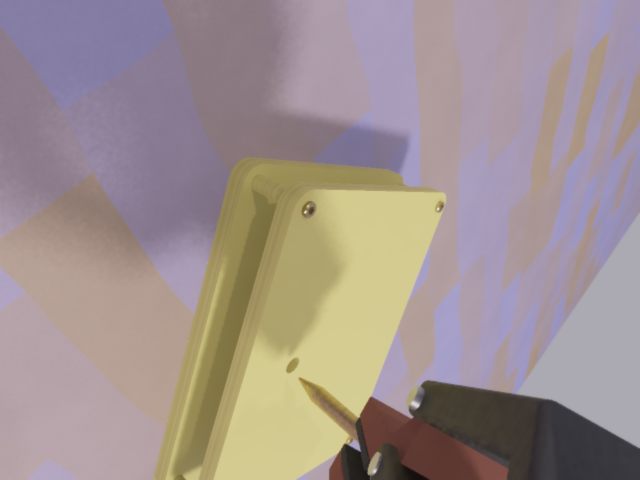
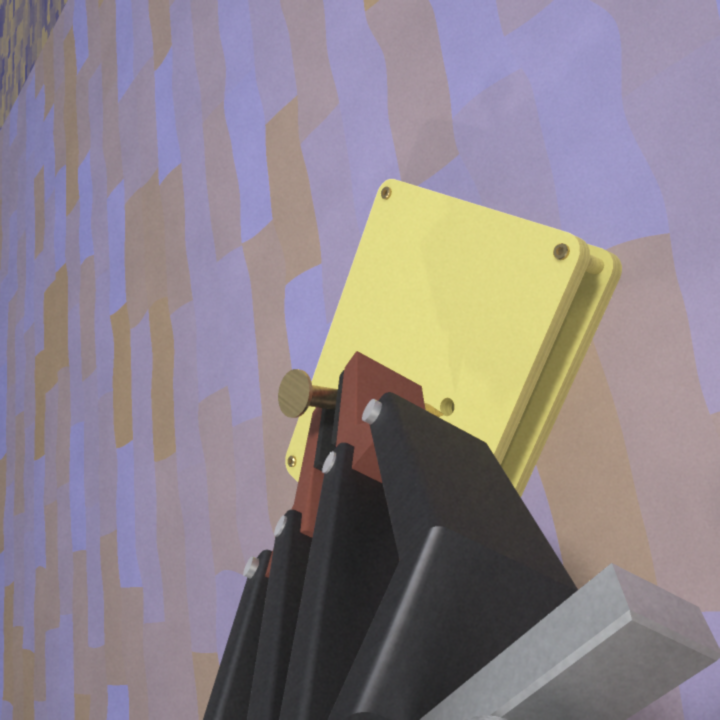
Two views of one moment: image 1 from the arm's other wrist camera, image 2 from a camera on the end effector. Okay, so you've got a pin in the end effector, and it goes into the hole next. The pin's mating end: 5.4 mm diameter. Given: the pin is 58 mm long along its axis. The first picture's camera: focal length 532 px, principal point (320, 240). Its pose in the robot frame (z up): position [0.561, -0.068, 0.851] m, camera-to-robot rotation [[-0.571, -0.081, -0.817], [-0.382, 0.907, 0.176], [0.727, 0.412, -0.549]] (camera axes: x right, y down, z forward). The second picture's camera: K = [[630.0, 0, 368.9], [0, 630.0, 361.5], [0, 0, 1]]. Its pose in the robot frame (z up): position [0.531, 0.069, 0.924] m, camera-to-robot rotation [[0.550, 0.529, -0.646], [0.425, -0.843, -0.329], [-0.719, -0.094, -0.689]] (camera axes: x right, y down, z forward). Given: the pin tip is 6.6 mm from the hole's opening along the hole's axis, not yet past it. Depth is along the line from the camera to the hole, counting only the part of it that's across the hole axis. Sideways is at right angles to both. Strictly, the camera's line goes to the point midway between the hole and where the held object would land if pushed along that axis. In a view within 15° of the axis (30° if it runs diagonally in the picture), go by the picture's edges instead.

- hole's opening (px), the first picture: (292, 365)
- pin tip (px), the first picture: (299, 378)
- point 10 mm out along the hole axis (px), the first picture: (315, 382)
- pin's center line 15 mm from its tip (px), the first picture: (334, 409)
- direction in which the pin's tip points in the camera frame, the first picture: [-0.71, -0.47, 0.53]
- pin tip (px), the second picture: (442, 414)
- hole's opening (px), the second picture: (447, 406)
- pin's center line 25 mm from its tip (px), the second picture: (387, 406)
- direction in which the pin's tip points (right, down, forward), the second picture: [0.70, 0.15, 0.70]
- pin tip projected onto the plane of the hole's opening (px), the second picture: (455, 415)
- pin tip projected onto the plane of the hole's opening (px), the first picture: (284, 366)
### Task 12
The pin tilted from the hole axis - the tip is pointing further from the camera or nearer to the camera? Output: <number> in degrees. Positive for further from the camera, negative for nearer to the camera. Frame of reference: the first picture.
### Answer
-2
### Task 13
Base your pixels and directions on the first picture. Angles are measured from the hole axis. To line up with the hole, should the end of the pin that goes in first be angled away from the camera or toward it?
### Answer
away
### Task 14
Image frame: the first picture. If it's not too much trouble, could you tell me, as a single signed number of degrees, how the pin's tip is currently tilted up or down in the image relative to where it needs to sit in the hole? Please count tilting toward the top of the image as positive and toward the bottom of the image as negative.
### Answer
+3°
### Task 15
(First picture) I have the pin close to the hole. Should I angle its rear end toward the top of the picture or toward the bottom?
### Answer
Top
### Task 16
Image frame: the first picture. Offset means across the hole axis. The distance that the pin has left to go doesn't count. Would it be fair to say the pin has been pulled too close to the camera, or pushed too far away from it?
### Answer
pulled
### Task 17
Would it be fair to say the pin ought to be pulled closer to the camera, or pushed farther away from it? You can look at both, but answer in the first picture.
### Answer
pushed
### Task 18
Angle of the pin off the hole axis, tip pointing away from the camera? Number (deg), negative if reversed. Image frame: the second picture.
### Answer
2
